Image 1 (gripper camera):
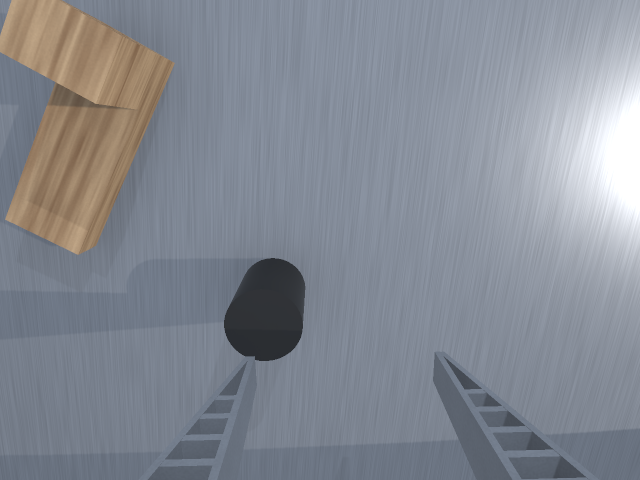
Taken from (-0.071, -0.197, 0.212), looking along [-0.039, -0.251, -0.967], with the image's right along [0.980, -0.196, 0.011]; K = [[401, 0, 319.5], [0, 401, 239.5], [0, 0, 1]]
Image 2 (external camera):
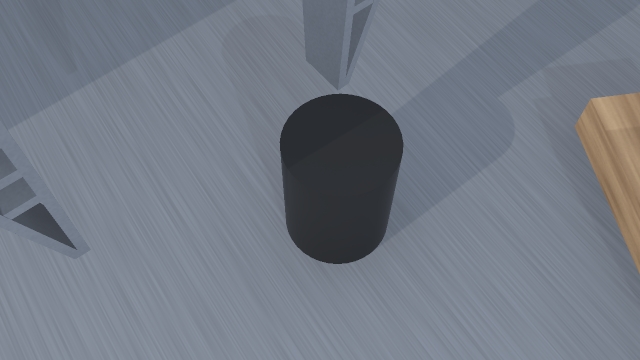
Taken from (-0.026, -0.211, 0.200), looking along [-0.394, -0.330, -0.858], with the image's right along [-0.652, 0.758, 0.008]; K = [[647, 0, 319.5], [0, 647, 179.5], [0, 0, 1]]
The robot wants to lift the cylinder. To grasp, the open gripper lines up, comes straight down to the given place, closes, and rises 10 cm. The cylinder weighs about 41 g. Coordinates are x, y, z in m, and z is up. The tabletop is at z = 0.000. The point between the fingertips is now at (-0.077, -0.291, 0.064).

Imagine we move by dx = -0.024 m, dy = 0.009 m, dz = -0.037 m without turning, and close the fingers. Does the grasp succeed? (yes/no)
yes

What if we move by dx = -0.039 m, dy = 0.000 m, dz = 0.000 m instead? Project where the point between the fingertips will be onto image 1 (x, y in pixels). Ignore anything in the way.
(252, 386)

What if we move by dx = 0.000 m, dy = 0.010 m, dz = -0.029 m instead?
(336, 316)

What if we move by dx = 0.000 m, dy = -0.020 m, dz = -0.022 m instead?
(349, 379)

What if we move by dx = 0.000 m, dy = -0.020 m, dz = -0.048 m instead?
(345, 349)

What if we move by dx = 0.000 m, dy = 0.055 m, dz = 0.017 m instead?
(319, 256)

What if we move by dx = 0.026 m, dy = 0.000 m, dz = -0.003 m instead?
(404, 353)
